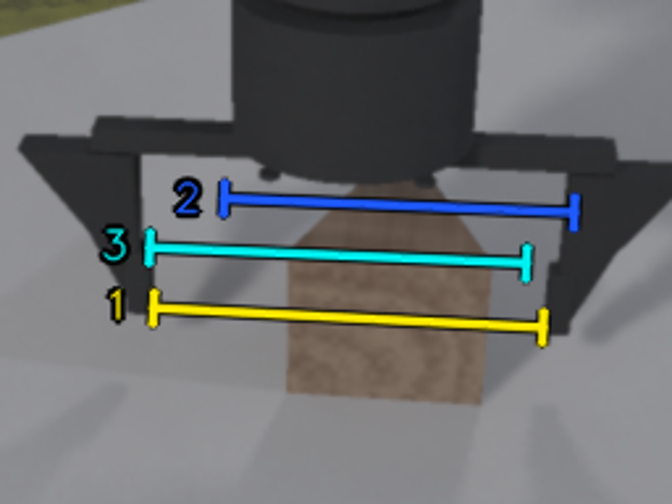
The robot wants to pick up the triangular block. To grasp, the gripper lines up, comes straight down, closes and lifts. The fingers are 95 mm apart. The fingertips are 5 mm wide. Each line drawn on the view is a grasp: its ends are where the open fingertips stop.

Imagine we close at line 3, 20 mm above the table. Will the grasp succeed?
Yes
